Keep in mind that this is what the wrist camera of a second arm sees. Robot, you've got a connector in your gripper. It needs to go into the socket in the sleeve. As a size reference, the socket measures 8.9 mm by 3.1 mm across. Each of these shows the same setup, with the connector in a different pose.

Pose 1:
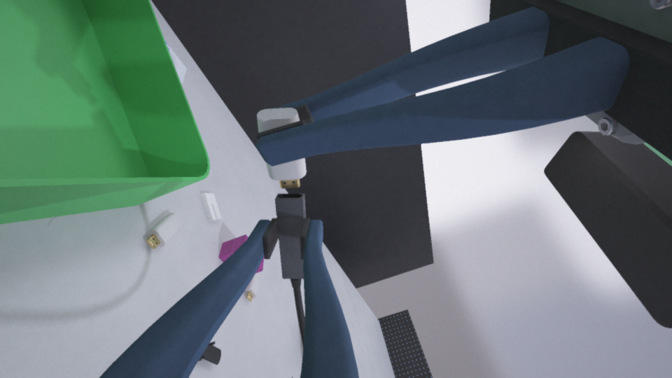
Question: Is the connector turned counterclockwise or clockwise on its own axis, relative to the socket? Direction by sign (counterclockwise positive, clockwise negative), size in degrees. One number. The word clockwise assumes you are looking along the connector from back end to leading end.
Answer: 6
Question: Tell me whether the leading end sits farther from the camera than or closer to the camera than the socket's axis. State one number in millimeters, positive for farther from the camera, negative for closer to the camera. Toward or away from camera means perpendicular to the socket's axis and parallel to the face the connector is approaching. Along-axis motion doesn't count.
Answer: 1.9
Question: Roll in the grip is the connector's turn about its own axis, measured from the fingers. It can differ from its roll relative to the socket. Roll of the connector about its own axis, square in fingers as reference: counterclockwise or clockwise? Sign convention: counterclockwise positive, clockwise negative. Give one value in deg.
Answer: 6
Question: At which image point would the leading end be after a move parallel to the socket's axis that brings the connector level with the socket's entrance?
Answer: (290, 194)
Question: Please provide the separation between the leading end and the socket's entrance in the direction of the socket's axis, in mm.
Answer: 3.5 mm

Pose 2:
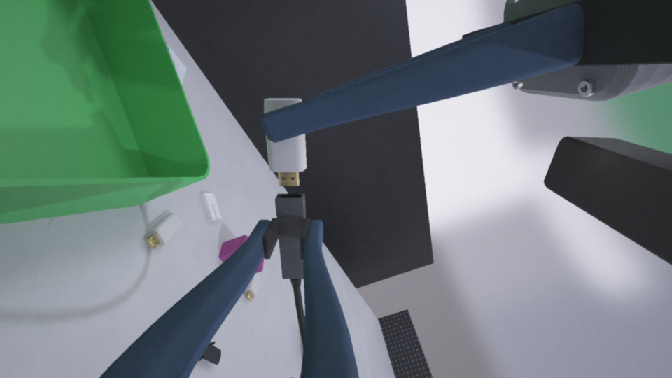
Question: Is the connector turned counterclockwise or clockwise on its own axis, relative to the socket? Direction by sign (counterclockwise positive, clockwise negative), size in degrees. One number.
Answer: 0
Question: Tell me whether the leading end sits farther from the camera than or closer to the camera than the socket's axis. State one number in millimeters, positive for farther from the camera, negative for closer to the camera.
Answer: 0.0
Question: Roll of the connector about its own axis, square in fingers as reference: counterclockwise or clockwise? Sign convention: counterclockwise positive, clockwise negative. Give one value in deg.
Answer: 0
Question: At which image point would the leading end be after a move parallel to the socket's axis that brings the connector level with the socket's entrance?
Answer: (290, 195)
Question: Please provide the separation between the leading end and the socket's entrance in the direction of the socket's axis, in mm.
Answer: 4.8 mm

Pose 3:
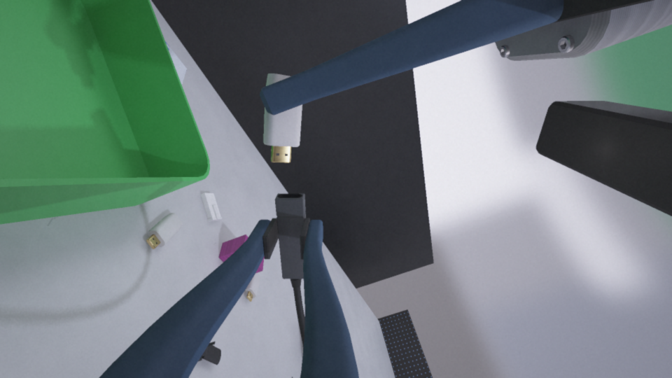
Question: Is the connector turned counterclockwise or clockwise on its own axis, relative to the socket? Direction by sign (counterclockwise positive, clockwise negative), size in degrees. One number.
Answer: 27
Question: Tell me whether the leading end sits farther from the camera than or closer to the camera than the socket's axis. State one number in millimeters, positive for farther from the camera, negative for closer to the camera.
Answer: 6.8
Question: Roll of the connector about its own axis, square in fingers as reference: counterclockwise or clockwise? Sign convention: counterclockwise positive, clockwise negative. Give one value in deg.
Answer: 27
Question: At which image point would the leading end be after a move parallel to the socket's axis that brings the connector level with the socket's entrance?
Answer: (283, 190)
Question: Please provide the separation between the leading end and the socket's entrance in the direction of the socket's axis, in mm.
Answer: 12.7 mm

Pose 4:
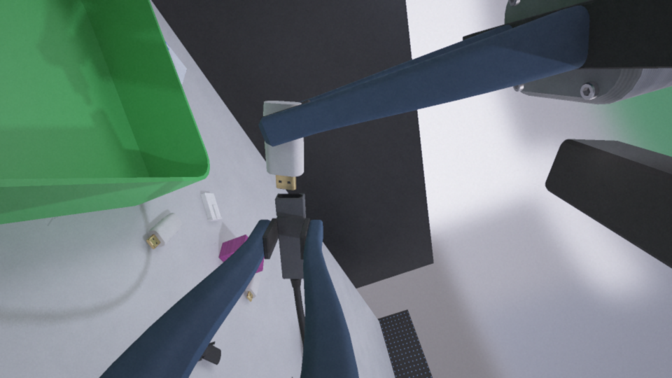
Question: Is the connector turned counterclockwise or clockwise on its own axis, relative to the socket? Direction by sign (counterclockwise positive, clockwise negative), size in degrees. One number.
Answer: -11
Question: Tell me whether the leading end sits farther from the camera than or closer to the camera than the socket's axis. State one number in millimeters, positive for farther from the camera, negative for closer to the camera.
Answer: -1.0
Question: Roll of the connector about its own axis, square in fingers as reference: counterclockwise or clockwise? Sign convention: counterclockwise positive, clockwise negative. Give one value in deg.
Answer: -11
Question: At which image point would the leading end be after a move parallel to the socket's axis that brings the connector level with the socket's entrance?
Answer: (286, 197)
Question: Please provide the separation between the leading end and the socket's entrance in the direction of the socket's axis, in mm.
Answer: 3.9 mm

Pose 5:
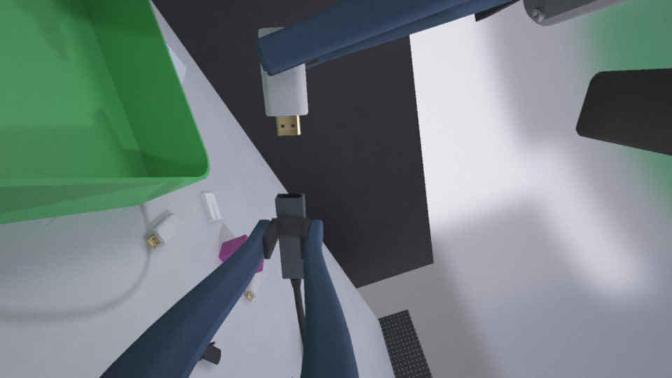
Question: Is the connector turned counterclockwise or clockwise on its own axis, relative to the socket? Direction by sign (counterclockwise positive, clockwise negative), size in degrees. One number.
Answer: 0
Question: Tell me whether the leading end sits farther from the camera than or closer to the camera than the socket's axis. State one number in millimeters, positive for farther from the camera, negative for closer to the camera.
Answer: -4.9
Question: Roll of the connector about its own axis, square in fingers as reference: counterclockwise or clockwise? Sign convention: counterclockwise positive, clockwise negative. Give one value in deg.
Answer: 0
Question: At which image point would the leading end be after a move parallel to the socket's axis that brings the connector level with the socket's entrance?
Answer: (293, 200)
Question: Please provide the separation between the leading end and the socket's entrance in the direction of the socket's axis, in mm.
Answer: 26.4 mm

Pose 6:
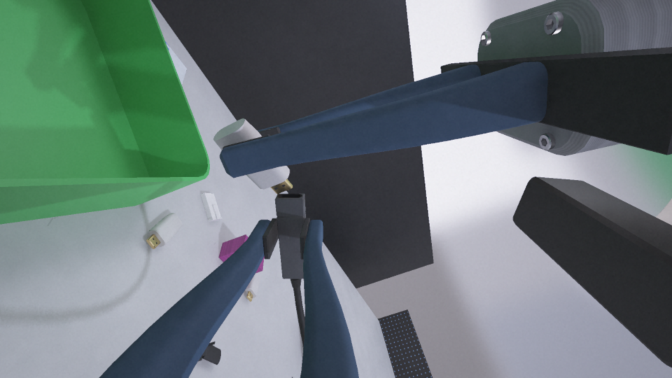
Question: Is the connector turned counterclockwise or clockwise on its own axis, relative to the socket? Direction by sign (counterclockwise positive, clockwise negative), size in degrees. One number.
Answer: -3
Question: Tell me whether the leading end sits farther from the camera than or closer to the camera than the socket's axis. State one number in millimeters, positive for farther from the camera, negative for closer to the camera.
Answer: 2.3
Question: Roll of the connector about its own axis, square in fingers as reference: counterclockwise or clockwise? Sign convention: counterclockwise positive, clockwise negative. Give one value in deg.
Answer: -9
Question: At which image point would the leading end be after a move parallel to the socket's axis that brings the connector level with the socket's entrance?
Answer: (284, 194)
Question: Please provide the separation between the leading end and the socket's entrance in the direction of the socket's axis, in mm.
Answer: 1.9 mm

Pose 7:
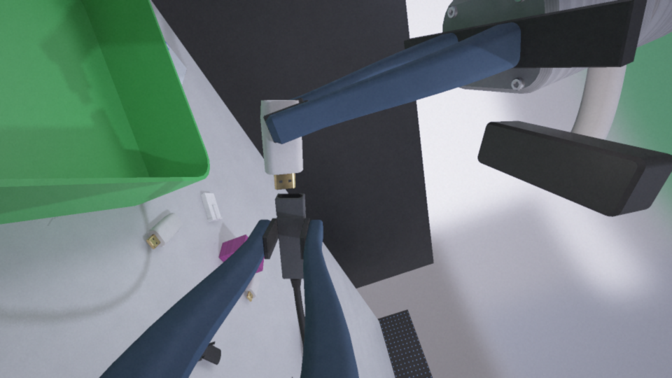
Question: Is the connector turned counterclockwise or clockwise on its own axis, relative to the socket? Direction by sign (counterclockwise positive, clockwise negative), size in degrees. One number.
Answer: 20
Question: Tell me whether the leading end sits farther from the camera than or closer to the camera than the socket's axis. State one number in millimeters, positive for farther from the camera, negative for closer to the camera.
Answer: -2.2
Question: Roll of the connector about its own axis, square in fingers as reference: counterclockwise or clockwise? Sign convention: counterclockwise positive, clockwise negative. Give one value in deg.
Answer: 0
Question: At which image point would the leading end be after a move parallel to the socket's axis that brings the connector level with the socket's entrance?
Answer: (286, 198)
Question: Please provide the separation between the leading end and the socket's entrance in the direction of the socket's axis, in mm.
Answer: 4.5 mm

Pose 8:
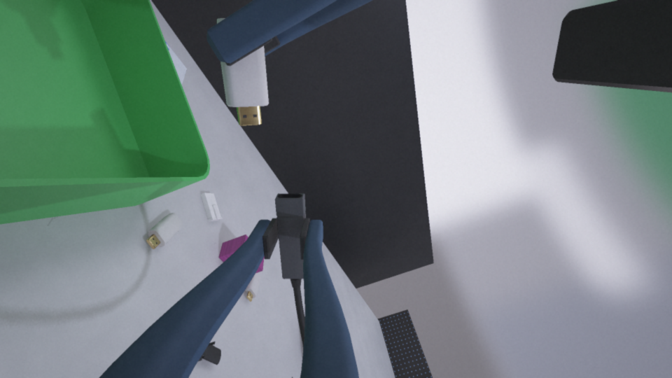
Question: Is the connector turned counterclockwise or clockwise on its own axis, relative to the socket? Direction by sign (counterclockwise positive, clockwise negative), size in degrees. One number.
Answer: 24
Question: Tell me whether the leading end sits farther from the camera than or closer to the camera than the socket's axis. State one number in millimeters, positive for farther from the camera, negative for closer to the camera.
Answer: 3.8
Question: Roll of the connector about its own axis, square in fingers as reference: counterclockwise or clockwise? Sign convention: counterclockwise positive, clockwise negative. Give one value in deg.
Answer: 24
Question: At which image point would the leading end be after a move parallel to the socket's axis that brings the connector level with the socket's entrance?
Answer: (259, 195)
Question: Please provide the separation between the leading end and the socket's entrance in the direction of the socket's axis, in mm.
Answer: 29.2 mm
